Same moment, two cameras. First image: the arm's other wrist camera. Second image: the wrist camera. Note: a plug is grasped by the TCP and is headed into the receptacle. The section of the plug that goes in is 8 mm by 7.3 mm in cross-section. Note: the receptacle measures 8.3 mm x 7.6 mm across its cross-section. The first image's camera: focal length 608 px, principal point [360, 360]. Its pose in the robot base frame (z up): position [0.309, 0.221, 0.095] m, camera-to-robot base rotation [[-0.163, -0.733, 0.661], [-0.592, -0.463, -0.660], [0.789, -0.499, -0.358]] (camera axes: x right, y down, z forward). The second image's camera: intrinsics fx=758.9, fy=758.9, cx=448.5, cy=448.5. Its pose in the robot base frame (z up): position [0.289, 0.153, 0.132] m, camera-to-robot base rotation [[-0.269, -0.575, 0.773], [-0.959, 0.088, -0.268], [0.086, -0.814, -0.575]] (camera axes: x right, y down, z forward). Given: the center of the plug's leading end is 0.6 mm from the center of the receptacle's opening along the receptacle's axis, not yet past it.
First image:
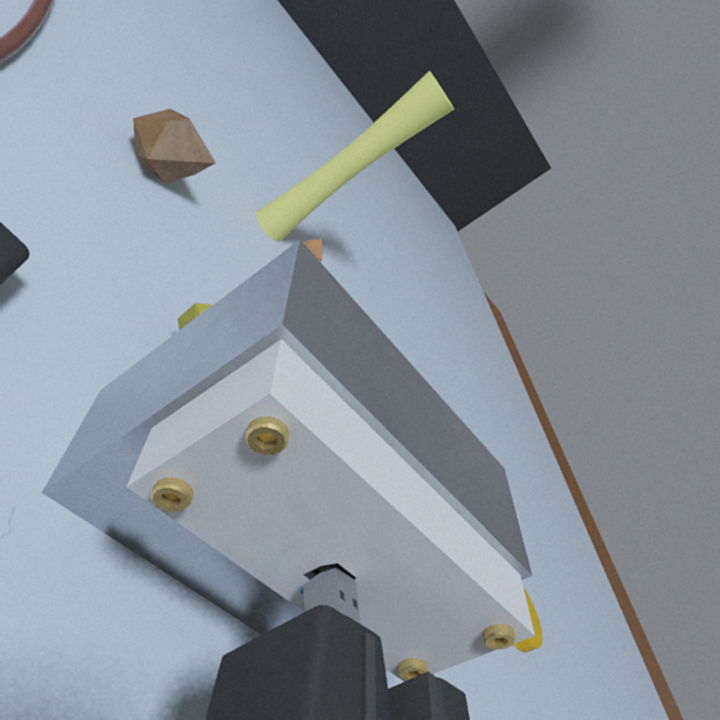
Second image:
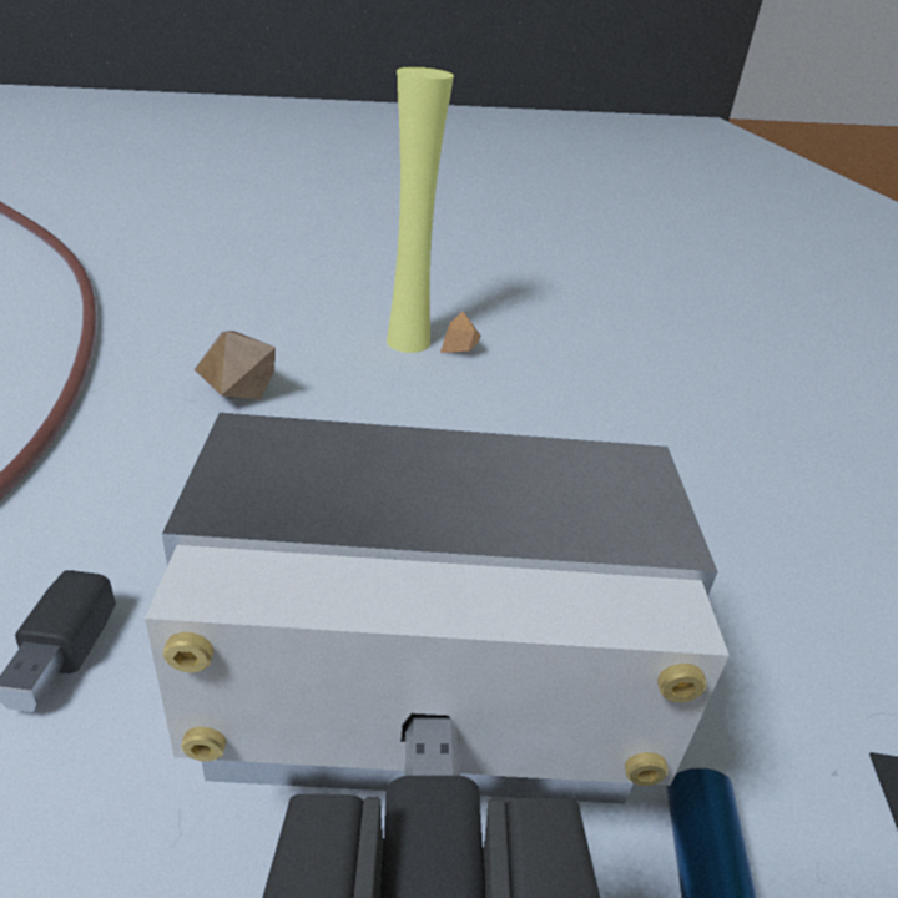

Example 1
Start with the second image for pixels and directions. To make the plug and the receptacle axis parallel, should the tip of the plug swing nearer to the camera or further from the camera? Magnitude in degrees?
7° nearer
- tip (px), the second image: [432, 734]
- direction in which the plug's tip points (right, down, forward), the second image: [-0.02, -0.48, 0.88]

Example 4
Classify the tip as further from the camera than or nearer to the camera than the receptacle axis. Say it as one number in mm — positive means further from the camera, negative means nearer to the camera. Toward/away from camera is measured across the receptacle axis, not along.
0.5
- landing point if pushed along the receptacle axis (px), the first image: [332, 580]
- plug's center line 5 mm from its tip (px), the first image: [333, 605]
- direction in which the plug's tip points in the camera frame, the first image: [-0.10, -0.53, 0.84]
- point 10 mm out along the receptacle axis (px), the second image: [426, 790]

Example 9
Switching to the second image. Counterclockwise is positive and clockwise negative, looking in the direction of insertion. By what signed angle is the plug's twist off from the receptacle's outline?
+4°

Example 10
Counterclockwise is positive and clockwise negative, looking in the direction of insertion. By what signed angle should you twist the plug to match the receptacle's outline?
-4°
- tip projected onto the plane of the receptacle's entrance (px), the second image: [432, 731]
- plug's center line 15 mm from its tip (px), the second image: [432, 823]

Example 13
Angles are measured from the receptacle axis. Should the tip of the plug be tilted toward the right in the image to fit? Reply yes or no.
yes

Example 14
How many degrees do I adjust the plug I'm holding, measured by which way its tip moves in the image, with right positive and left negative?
2°
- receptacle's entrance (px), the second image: [428, 729]
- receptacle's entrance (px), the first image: [331, 577]
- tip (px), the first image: [331, 583]

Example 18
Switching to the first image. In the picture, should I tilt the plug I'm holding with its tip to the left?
No

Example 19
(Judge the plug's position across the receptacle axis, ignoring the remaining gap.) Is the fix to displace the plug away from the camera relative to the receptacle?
No
